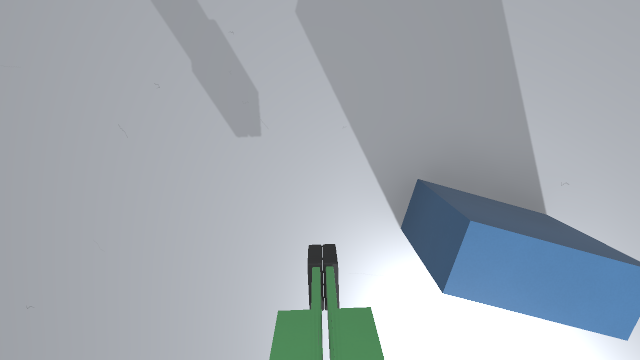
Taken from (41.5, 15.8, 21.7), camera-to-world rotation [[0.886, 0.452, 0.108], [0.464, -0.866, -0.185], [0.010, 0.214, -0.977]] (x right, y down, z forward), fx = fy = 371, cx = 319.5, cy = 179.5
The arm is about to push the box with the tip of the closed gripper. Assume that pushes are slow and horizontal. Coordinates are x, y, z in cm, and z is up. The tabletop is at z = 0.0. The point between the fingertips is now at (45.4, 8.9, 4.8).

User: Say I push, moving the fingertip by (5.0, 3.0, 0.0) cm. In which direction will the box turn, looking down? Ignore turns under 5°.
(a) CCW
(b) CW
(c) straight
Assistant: c

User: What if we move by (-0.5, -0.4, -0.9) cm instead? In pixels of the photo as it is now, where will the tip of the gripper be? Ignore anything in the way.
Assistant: (311, 259)

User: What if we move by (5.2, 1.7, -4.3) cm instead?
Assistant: (410, 247)
